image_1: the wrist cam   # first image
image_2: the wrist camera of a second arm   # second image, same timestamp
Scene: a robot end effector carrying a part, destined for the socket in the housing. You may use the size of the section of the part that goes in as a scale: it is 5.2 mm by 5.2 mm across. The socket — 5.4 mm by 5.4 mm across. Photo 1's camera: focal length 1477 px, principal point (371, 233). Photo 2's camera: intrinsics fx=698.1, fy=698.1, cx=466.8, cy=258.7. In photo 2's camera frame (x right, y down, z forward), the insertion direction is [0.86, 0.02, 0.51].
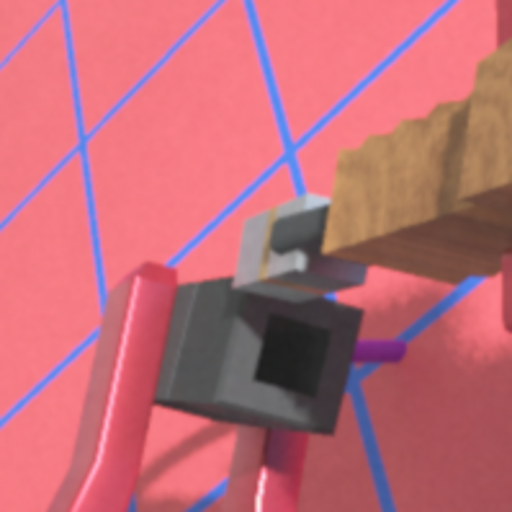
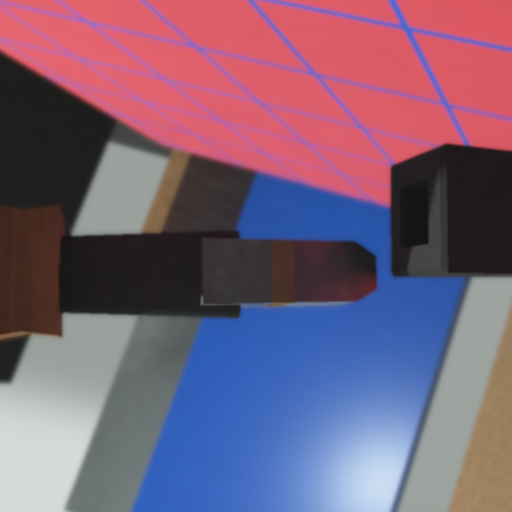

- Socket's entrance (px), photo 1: (292, 355)
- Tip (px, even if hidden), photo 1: (260, 264)
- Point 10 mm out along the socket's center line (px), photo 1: (343, 355)
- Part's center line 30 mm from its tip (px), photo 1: (443, 203)
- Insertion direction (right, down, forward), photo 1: [-0.41, 0.08, 0.91]
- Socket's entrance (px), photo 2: (413, 214)
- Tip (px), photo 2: (371, 274)
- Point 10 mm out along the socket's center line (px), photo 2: (296, 208)
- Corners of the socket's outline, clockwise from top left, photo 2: (399, 187), (428, 178), (428, 244), (400, 248)
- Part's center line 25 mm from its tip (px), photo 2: (47, 274)
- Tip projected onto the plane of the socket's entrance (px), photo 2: (386, 274)
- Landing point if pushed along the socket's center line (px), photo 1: (253, 265)
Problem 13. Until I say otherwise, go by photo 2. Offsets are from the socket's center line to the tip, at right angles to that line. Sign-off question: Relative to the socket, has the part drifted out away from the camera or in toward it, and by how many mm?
Out away from the camera, 5.3 mm
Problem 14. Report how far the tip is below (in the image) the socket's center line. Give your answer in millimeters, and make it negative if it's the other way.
5.3
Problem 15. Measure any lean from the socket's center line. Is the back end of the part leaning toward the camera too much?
No
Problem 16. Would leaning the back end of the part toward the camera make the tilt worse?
No
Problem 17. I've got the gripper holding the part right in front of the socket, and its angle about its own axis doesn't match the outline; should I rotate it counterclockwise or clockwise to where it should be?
Rotate it 4° clockwise.
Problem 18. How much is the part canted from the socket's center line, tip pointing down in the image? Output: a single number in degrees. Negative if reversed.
0
